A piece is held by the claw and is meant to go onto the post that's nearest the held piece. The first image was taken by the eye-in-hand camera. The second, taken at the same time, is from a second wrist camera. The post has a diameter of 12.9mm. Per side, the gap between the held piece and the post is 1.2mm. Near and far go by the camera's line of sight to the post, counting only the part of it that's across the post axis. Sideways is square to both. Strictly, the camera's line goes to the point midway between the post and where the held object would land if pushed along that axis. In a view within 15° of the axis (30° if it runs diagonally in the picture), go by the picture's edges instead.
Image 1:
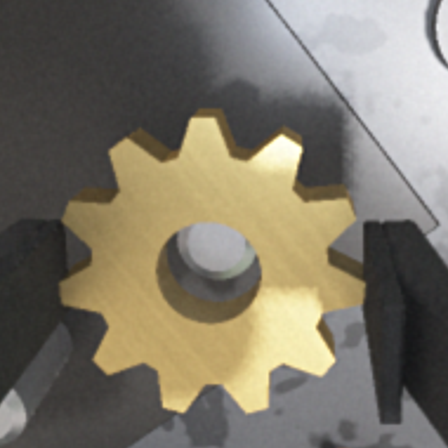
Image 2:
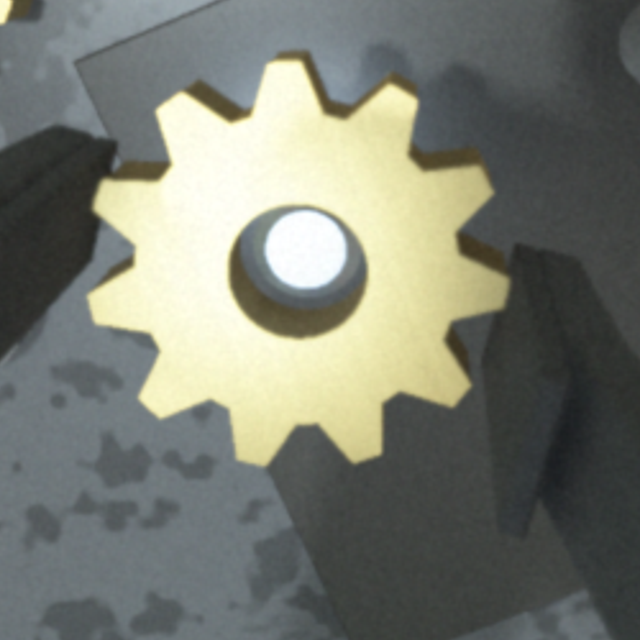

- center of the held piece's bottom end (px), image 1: (215, 254)
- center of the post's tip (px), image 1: (216, 243)
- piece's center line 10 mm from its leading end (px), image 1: (208, 273)
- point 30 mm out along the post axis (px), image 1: (193, 306)
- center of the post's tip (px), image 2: (306, 250)
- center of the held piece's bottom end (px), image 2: (306, 245)
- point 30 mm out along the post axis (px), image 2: (273, 342)
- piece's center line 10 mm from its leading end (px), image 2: (297, 271)
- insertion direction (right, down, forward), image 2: [0.00, -0.19, 0.98]
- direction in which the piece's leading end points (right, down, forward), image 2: [0.00, -0.19, 0.98]
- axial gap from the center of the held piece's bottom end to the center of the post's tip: 2.0 mm
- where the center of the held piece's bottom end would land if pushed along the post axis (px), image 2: (308, 240)
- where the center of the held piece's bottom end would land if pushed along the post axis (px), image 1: (216, 251)

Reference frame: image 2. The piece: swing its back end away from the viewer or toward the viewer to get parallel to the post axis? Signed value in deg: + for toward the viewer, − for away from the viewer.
-0.1

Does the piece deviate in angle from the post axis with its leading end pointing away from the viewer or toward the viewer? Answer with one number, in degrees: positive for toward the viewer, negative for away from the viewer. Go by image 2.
-0.1

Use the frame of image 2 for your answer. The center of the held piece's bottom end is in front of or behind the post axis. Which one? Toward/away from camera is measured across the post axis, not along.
in front

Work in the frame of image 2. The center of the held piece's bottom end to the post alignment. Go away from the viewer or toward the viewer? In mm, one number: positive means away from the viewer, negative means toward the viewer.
+1.2

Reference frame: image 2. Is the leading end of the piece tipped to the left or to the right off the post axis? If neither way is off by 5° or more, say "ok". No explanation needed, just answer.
ok

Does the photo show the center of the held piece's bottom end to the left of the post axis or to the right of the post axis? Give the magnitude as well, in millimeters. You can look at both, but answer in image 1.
right, 0.4 mm
